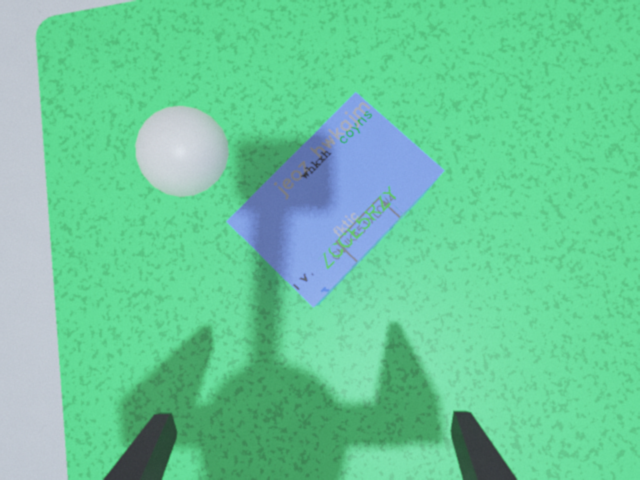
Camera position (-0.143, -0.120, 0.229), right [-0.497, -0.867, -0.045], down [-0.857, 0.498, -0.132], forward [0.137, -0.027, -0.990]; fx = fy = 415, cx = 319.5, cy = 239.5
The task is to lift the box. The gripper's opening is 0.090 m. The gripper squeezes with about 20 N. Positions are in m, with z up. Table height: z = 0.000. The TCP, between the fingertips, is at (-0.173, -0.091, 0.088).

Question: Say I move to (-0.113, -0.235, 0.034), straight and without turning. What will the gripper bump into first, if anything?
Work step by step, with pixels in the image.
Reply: Path of the gripper's tip: (311, 421) to (514, 122)
Height above the table: 0.088 m to 0.034 m
After 0.108 m, a finger hits the box at (355, 213).
Answer: The box

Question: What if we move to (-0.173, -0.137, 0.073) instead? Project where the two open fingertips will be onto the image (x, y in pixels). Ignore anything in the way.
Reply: (298, 347) and (548, 343)

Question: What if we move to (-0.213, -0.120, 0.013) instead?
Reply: (320, 420) and (504, 419)
